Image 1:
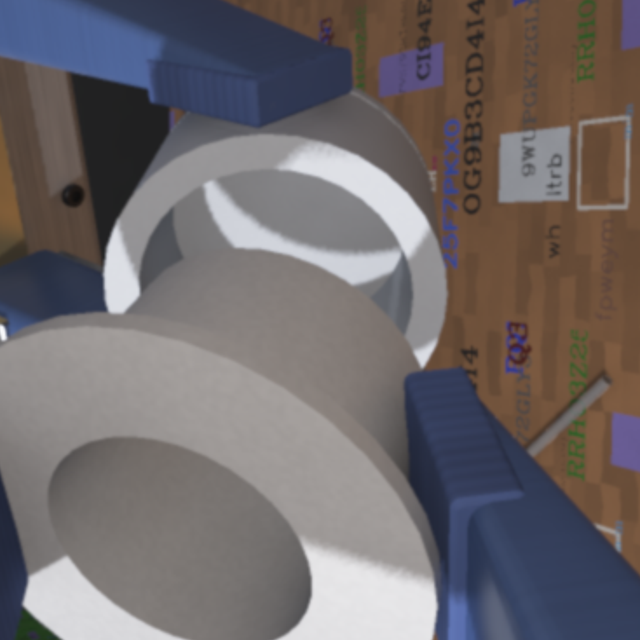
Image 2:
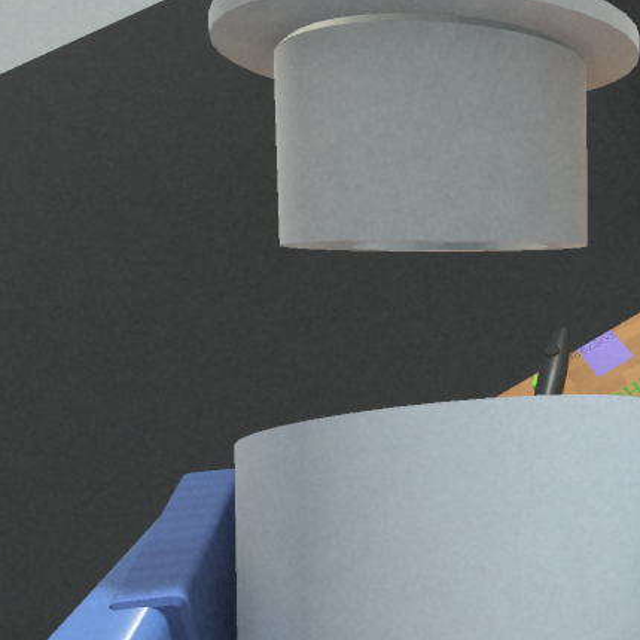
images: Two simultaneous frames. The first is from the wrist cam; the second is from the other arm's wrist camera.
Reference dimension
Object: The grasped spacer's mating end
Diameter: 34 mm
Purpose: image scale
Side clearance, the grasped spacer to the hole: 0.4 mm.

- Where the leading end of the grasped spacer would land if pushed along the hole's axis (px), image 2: (452, 432)
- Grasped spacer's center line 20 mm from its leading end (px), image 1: (191, 524)
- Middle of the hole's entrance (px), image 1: (276, 297)
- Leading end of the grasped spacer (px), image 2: (439, 246)

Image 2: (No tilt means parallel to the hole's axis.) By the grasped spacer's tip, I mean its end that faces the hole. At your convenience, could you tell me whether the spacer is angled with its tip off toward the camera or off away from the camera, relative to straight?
Away

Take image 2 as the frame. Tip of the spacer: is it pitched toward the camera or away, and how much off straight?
Away, 17°
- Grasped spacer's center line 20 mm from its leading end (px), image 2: (435, 68)
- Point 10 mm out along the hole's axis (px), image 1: (268, 338)

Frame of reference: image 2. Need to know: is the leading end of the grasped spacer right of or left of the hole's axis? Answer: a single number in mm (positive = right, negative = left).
-0.6

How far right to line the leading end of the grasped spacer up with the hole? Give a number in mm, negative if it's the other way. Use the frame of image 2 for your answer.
0.6

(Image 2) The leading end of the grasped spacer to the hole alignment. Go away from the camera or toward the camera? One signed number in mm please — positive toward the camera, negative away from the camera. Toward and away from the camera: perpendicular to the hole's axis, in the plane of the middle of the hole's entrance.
1.9

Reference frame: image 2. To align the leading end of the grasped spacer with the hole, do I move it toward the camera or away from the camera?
Toward
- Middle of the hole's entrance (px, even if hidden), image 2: (458, 430)
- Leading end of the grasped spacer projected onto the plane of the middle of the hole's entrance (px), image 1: (290, 292)

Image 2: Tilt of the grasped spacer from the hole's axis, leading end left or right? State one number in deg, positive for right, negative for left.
-3

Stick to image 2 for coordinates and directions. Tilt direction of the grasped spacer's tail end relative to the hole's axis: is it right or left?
Right
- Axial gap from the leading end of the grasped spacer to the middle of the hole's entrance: 21.3 mm
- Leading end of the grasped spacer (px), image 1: (275, 387)
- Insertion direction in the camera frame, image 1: [-0.01, -0.45, 0.89]
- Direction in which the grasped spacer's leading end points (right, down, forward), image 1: [0.28, -0.50, 0.82]
